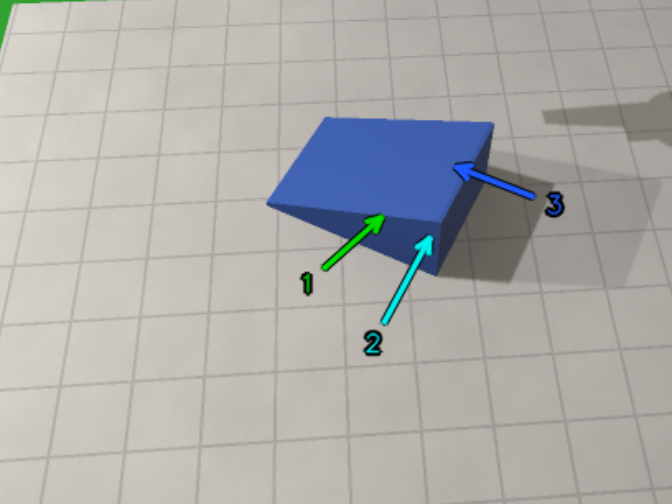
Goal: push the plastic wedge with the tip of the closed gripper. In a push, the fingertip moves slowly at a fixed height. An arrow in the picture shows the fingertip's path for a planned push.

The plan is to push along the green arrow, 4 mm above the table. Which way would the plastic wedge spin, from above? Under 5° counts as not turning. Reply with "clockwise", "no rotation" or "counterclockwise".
no rotation
